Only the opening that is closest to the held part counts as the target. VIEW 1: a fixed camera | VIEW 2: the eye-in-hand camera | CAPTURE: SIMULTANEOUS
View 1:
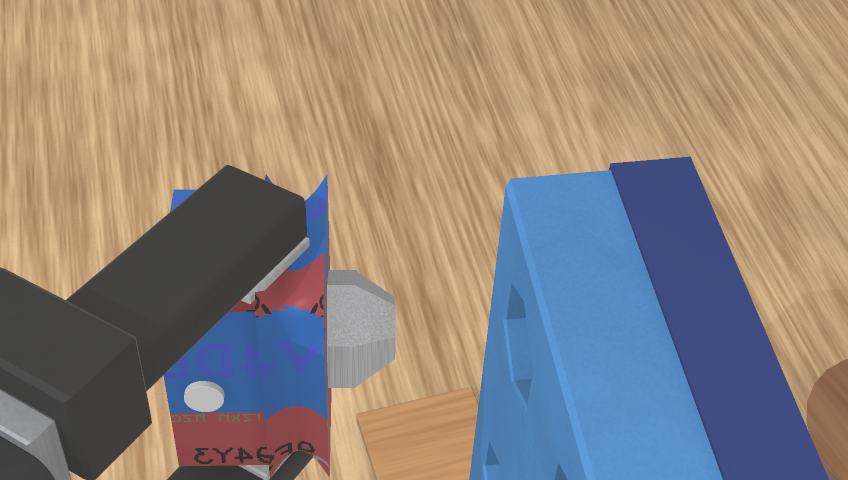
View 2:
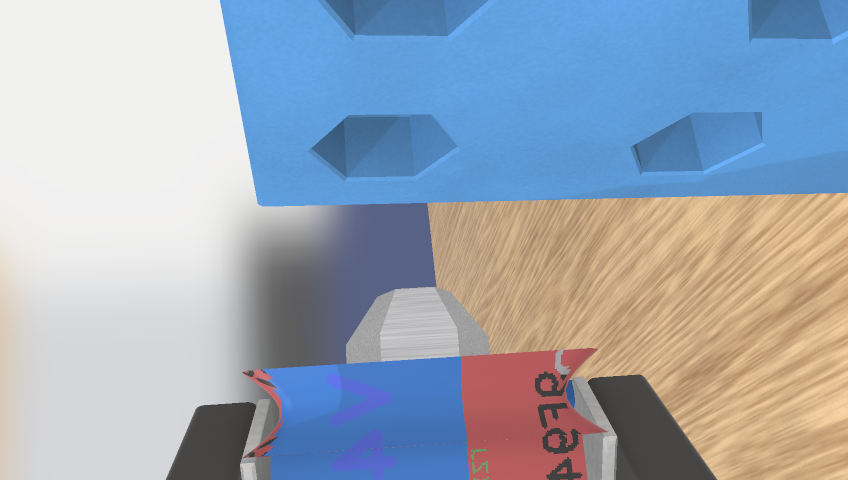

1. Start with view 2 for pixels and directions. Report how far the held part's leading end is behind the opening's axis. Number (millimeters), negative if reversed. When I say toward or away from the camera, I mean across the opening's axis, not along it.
11.7
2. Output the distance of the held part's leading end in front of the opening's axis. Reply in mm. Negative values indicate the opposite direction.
-11.7
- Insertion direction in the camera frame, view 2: [-0.08, -0.92, 0.38]
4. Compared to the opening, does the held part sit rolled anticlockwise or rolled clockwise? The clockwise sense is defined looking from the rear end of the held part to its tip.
Anticlockwise
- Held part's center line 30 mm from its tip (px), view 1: (258,328)
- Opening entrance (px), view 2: (385,150)
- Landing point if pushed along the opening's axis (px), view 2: (404,177)
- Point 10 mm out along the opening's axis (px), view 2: (388,198)
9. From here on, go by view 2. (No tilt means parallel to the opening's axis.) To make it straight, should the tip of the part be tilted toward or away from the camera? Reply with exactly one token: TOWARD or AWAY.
AWAY
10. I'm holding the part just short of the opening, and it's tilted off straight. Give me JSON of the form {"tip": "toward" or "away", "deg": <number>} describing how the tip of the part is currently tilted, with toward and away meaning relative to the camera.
{"tip": "toward", "deg": 7}
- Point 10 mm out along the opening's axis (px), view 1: (471,348)
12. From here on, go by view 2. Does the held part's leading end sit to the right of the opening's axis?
Yes
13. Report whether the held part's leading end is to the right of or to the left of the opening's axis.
Right
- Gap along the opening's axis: 24.9 mm
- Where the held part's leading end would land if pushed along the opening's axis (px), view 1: (505,316)
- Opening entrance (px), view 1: (517,343)
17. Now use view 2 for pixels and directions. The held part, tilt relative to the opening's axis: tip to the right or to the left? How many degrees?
Right, 1 degree
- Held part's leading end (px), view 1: (394,327)
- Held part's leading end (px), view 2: (414,294)
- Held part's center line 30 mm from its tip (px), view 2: (425,459)
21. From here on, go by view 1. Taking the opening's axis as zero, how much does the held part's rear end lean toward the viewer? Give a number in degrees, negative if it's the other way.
-4
